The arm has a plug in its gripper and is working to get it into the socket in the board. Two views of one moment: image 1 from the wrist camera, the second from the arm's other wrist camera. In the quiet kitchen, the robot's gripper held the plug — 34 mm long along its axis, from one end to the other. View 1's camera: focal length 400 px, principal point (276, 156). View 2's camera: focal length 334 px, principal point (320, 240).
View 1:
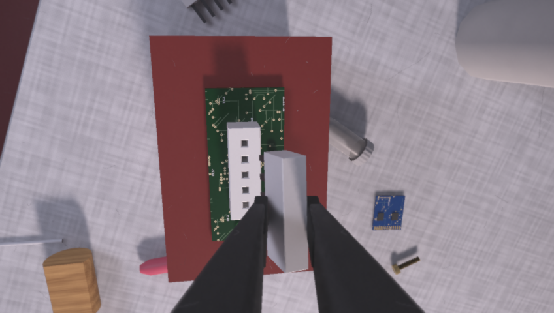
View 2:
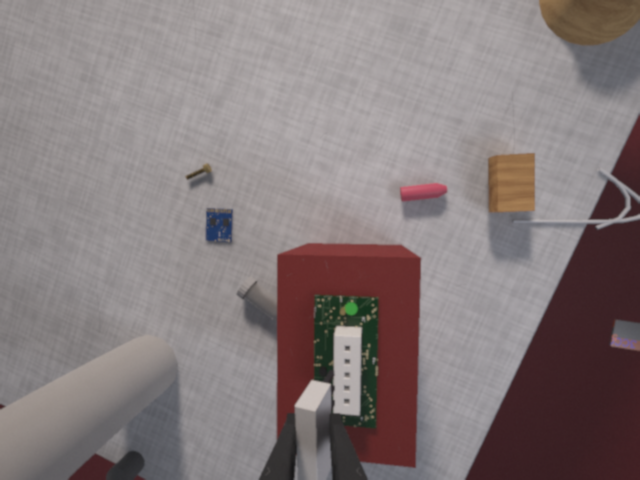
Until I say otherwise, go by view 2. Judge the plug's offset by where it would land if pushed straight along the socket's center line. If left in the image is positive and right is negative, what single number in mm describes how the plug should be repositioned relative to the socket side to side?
-5.2 mm

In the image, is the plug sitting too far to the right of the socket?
No

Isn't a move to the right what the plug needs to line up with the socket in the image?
Yes

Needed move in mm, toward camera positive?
0.9 mm

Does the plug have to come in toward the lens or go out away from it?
in

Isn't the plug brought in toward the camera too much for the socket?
No

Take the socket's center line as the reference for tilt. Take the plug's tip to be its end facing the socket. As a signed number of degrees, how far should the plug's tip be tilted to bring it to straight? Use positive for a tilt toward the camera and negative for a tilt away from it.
-9°

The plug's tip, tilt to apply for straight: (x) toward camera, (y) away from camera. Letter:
y

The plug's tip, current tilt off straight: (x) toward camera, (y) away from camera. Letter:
x

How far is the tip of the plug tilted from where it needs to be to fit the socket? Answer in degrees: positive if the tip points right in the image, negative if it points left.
+11°
